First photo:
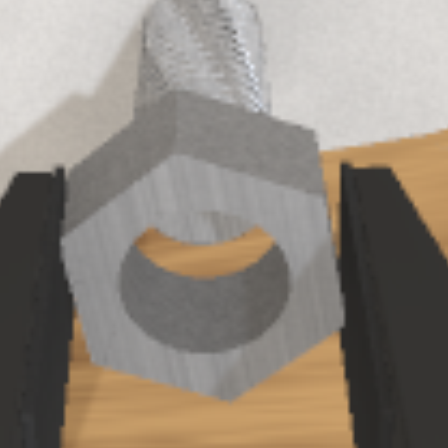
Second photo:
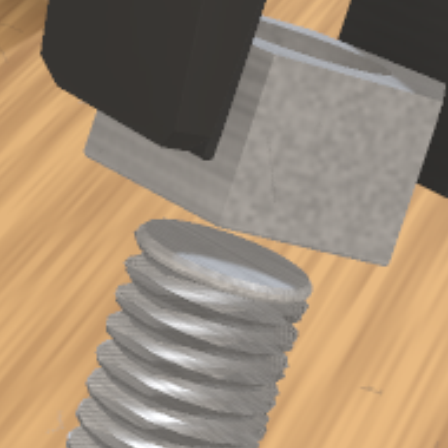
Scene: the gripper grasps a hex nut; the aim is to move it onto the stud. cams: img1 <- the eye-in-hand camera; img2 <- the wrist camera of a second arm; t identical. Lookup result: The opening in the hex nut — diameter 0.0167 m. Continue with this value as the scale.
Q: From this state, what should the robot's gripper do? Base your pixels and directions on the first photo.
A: It's lined up and straight, so slide it straight on.
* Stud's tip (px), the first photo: (203, 186)
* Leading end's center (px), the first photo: (204, 210)
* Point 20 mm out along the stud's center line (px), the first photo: (205, 292)
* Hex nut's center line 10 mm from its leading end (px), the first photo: (204, 263)
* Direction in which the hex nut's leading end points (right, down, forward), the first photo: [-0.01, -0.51, 0.86]
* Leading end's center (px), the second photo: (245, 195)
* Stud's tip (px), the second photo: (226, 252)
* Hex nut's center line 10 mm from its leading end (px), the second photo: (283, 82)
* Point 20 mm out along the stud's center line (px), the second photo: (302, 25)
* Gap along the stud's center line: 5.0 mm
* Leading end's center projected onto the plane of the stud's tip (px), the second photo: (226, 252)
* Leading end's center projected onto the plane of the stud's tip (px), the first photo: (203, 186)
